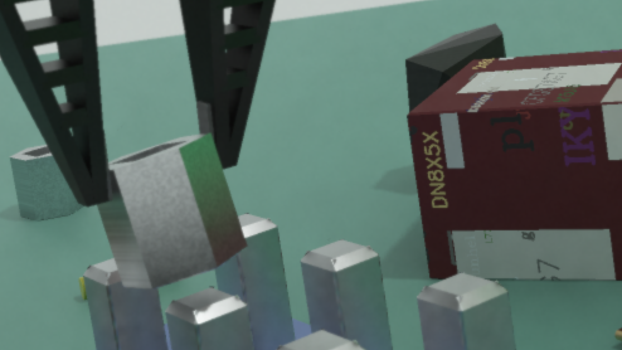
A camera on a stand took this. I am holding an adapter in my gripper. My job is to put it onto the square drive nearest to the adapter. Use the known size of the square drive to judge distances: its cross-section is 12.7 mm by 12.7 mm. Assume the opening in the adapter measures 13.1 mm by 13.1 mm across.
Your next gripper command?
Tilt the adapter's rear end 8.5° right and 7.2° to the near side, pivoting on its bottom. Shift the adapter 2.7 mm right and 4.3 mm to the near side. Then push it straight on.
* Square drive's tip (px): [204, 298]
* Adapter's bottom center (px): [185, 267]
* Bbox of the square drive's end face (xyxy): [169, 285, 239, 312]
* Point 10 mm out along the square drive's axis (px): [196, 250]
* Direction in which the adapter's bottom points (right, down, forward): [0.31, 0.95, 0.00]
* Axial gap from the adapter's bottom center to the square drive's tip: 5.6 mm
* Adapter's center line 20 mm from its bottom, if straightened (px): [170, 173]
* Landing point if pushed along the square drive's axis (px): [190, 293]
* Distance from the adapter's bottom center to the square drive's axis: 5.1 mm
